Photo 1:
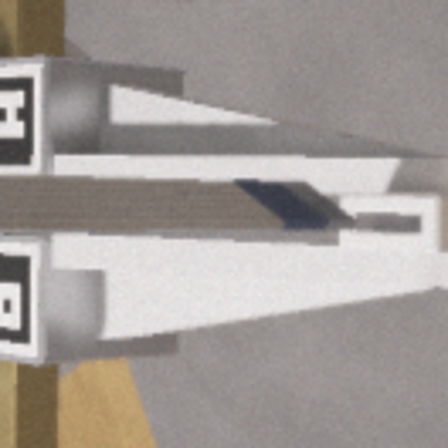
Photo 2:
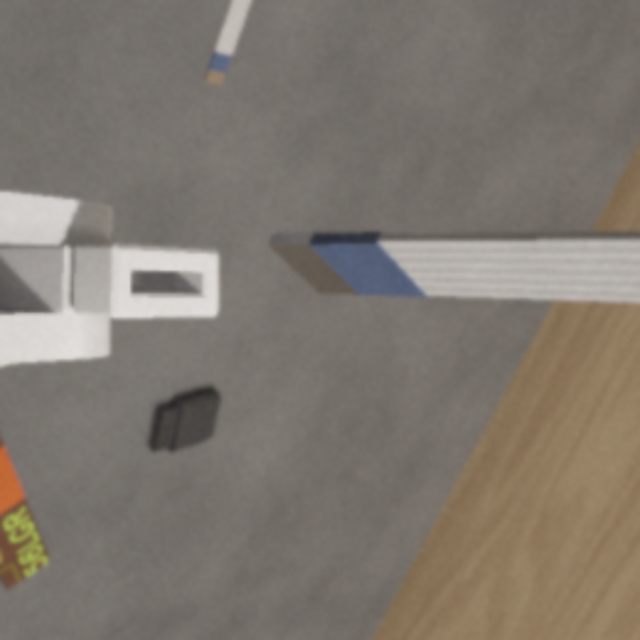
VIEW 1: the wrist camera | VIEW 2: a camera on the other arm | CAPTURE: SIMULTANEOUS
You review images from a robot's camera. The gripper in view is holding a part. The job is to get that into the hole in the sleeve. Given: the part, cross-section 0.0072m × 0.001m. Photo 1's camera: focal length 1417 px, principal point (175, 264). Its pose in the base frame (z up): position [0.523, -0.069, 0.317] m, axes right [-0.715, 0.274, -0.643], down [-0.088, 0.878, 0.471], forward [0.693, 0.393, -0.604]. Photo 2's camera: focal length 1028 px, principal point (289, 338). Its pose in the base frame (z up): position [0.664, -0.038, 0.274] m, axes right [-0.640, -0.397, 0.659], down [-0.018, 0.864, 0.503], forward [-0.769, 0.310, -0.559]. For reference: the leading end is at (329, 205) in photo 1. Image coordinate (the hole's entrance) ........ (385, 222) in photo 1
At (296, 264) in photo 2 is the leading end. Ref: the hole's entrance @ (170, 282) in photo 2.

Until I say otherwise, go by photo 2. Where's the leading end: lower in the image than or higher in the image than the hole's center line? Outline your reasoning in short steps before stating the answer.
Leading end at (296, 264), hole at (170, 282)
Gap along the axis ≈ 11.7 mm
Pushed straight in, it lands at (189, 263)
Its miss has a component of 19.0 px toward the top of the picture
Scale that way ≈ 12.03 px/mm
Offset = 19.0 / 12.03 = 1.6 mm
Answer: Higher
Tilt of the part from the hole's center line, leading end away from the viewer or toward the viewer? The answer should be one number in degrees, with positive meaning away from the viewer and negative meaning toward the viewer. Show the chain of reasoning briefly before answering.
Leading end at (296, 264)
20 mm back along its center line: (533, 267)
If it were straight, that would be at (536, 266)
The difference has a component of 2.5 px toward the viewer
At about 7.15 px/mm, that's 2.5 / 7.15 = 0.3 mm
Its rear end leans asin(0.3 / 20) = 1° that way, so its leading end points away from the viewer
Answer: +1
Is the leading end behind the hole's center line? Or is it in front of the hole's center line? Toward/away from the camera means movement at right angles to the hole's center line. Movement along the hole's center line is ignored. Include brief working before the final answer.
Photo 2: leading end at (296, 264), hole at (170, 282)
Photo 1: leading end at (329, 205), hole at (385, 222)
Let g be the gap along the axis, d the offset away from photo 2's camera, and s the offset downward in photo 2
s ≈ -1.6 mm
In photo 2 it looks 9.5 mm out along the axis: 0.69 g + 0.73 d + 0.01 s = 9.5
In photo 1 it looks 5.1 mm out along the axis: 0.58 g - 0.81 d = 5.1
Solving: g = 11.6 mm, d = 2.0 mm
Answer: Behind
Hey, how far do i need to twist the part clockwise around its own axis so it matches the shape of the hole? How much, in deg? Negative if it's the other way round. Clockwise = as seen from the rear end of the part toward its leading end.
-30
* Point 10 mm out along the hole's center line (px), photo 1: (322, 221)
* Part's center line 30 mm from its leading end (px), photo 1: (81, 201)
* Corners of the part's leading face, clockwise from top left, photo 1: (305, 180), (358, 220), (353, 229), (301, 190)
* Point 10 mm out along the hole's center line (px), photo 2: (261, 284)
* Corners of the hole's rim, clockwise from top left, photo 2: (133, 269), (205, 271), (205, 294), (133, 293)
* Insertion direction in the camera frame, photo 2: [-0.77, -0.05, 0.64]
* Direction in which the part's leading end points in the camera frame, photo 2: [-0.76, -0.06, 0.65]
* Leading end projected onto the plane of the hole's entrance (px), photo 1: (403, 206)
